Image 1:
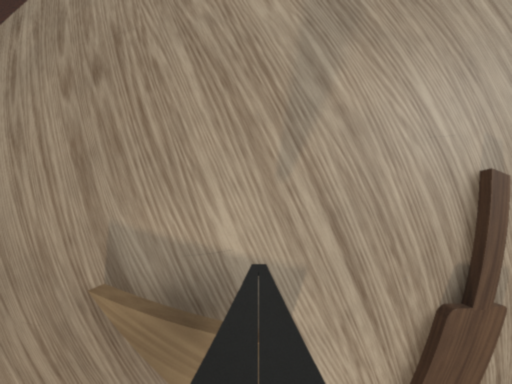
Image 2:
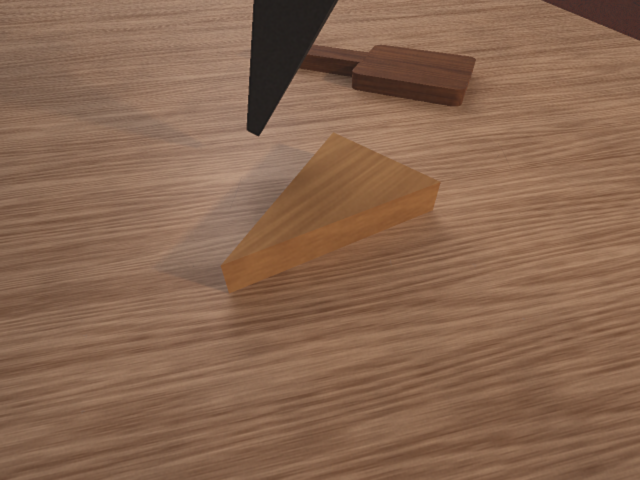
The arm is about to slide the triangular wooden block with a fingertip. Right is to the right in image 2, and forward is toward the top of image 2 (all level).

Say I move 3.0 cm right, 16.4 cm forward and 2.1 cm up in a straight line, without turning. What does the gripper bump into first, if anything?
Nothing
